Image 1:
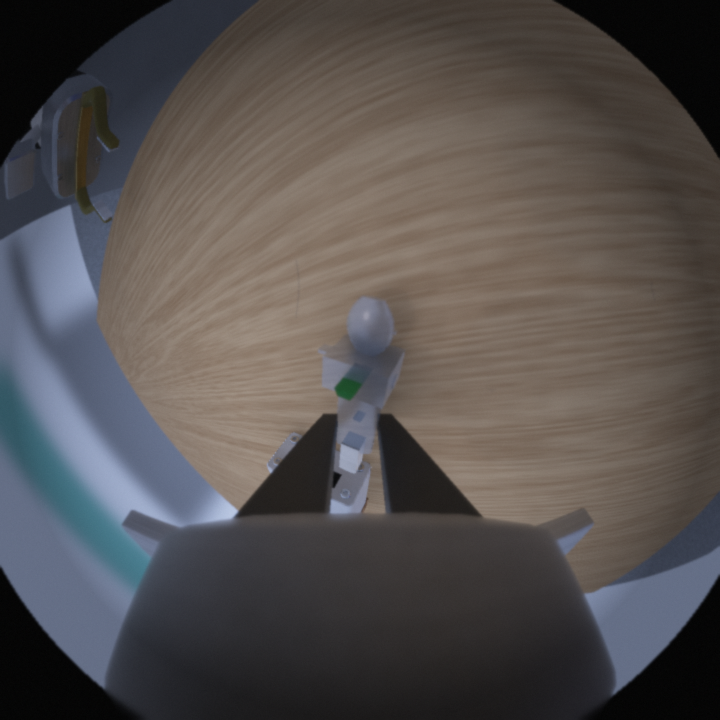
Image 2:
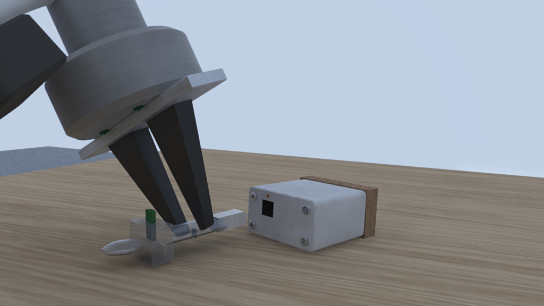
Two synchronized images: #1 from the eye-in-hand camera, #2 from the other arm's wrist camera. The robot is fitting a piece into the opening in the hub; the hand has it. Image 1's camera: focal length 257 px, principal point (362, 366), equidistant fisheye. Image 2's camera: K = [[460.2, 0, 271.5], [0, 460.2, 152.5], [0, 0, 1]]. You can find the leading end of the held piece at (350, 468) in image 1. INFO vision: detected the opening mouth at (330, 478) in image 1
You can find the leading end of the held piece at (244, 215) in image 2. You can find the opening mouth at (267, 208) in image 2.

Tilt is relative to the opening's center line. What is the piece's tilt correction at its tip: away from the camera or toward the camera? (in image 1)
The tip needs 2° away from the camera.
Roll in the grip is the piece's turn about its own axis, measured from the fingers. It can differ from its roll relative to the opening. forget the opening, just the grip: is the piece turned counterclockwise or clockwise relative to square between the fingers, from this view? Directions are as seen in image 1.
clockwise
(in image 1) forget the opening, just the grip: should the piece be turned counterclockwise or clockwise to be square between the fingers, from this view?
counterclockwise
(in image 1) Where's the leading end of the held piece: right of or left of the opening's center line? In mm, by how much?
right, 9.9 mm
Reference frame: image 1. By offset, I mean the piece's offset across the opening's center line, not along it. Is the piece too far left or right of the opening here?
right
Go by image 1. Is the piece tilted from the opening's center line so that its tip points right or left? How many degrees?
left, 3 degrees
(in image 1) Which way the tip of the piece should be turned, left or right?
It should be turned to the right.
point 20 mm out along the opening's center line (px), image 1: (328, 457)
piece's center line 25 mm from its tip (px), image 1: (354, 435)
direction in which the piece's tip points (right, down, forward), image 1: [-0.11, 0.81, 0.57]
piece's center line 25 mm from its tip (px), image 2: (208, 225)
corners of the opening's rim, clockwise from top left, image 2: (262, 199), (273, 202), (273, 217), (261, 214)
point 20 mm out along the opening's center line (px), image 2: (241, 213)
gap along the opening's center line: 9.8 mm
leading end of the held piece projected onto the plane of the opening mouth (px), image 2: (256, 213)
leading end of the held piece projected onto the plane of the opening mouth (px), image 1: (349, 477)
